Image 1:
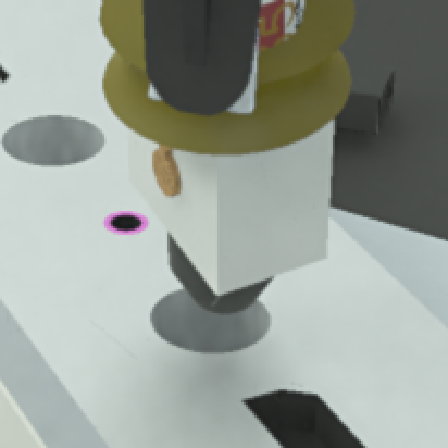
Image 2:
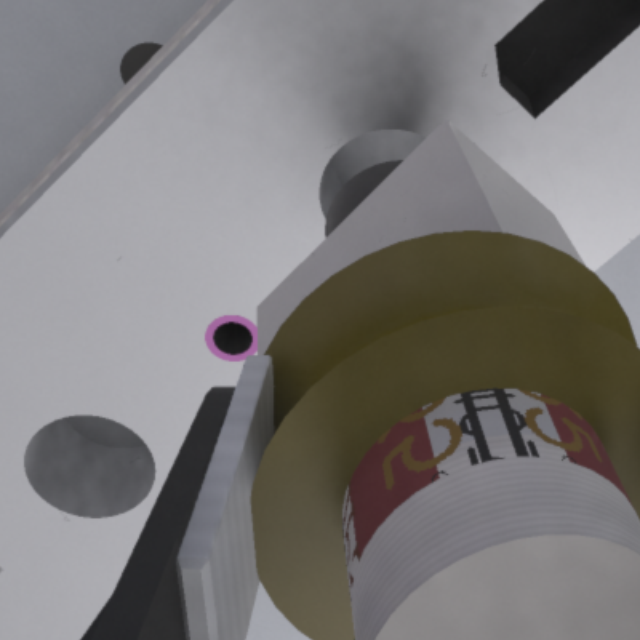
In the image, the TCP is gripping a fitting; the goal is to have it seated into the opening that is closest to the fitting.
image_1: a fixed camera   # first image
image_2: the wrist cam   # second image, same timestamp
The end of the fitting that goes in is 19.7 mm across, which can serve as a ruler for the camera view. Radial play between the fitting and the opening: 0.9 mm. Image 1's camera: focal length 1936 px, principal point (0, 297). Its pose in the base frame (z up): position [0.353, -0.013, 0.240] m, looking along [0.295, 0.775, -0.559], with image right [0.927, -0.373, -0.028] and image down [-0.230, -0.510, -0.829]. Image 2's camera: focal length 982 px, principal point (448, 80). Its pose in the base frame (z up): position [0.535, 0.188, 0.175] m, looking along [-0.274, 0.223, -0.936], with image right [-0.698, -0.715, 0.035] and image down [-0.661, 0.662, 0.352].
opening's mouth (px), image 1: (210, 318)
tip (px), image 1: (224, 291)
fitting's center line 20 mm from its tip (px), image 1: (225, 203)
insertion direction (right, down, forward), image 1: [0.03, 0.83, 0.56]
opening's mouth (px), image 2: (391, 195)
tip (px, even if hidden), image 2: (390, 200)
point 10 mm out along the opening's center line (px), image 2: (389, 227)
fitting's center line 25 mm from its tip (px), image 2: (417, 294)
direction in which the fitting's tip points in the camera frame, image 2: [-0.19, -0.33, 0.92]
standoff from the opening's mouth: 6 mm
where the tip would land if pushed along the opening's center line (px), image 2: (391, 180)
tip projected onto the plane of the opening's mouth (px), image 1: (223, 321)

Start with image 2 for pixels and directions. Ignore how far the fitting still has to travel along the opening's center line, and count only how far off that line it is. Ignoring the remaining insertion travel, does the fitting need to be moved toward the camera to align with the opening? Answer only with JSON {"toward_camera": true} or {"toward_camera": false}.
{"toward_camera": false}

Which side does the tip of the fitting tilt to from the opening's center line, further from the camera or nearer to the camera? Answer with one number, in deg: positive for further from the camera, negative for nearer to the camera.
1

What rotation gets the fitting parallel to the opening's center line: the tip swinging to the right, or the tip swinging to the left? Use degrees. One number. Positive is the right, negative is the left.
9

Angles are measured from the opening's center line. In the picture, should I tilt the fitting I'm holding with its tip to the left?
No

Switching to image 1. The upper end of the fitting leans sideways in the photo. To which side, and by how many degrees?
Left, 2°

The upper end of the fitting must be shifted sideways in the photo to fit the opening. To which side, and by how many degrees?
Right, 2°
